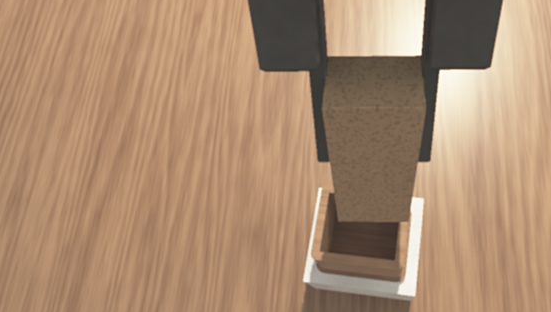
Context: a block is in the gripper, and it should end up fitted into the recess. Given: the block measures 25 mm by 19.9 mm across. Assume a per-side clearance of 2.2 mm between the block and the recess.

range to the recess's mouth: 15.6 cm
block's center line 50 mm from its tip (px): (373, 92)
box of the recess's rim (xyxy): [319, 192, 401, 260]
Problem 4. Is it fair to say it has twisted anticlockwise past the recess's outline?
Yes
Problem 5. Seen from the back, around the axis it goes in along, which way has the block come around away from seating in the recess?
Counterclockwise
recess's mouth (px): (360, 225)
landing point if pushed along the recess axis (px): (374, 208)
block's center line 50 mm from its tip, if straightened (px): (366, 136)
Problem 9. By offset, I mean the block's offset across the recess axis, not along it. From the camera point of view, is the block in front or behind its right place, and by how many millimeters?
Behind, 6.0 mm
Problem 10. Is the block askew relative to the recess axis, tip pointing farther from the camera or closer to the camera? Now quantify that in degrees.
closer, 15°
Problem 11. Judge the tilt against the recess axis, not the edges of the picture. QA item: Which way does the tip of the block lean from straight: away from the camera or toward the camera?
The tip leans 15° toward the camera.
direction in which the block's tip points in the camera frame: [0.03, 0.55, 0.84]
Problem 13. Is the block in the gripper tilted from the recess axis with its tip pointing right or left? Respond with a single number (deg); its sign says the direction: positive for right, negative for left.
-5
